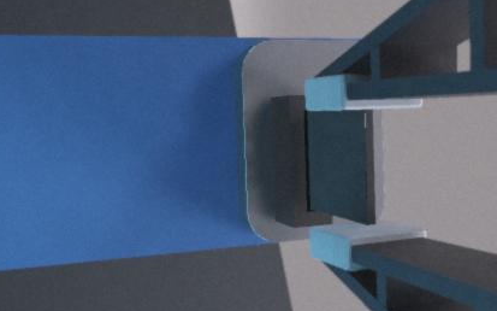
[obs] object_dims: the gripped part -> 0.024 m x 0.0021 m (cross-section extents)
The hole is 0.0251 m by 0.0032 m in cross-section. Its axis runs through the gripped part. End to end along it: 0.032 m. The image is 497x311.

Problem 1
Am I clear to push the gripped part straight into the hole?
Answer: Yes. It's lined up and straight, so push it straight in.
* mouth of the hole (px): (311, 160)
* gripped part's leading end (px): (312, 159)
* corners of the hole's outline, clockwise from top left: (303, 110), (315, 109), (318, 211), (306, 212)
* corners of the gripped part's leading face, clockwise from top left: (307, 110), (315, 110), (318, 208), (310, 209)
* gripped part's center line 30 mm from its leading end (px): (366, 166)
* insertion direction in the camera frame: [-0.39, -0.04, 0.92]
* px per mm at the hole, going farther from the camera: 3.8
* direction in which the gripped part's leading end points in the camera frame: [-0.40, -0.04, 0.92]
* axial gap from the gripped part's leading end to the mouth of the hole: 1.3 mm
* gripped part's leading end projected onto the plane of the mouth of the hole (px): (310, 159)
